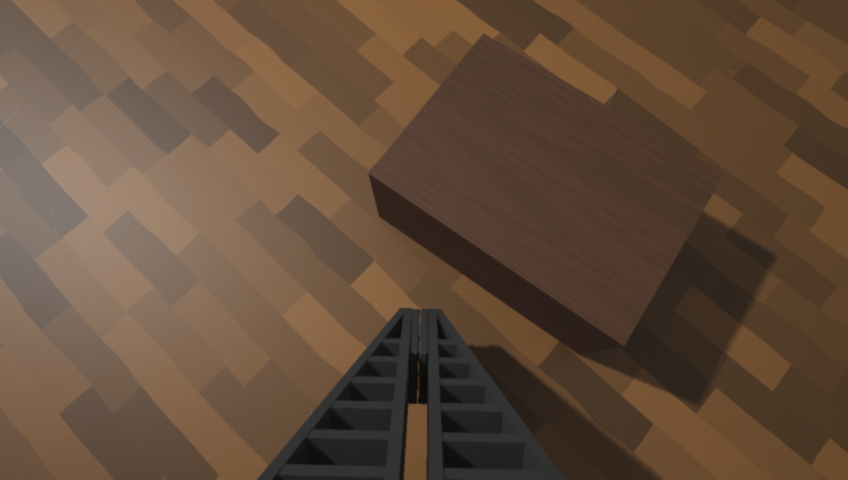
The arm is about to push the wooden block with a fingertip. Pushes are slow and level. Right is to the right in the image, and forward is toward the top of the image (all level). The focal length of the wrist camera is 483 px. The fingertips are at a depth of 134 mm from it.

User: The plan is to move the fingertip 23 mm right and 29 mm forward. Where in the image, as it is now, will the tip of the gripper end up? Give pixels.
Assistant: (499, 231)

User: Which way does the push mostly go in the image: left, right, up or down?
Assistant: up

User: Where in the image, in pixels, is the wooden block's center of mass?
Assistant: (532, 197)

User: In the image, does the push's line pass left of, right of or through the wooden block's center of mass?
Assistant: Through it

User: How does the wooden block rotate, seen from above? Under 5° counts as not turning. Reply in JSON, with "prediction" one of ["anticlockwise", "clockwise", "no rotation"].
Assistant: {"prediction": "no rotation"}
